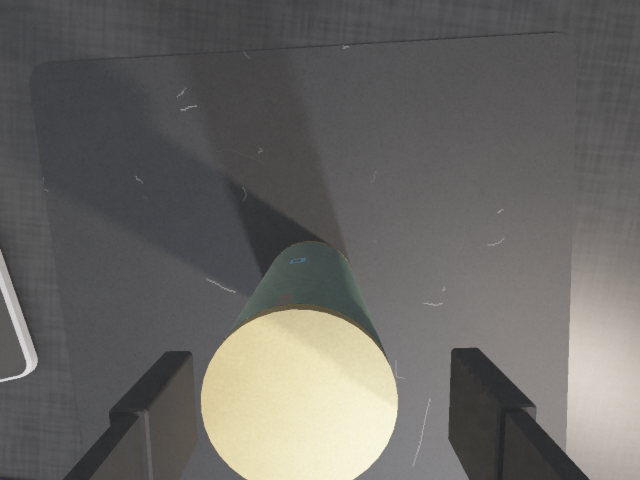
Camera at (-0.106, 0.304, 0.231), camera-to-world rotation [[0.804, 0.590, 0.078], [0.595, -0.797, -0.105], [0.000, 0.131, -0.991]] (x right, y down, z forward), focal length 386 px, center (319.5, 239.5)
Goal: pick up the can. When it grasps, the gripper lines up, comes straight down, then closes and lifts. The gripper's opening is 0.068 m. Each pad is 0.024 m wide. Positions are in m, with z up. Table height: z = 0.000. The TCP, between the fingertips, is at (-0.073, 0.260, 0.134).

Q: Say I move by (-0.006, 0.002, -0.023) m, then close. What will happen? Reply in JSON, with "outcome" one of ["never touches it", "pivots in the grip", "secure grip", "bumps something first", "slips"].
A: {"outcome": "secure grip"}
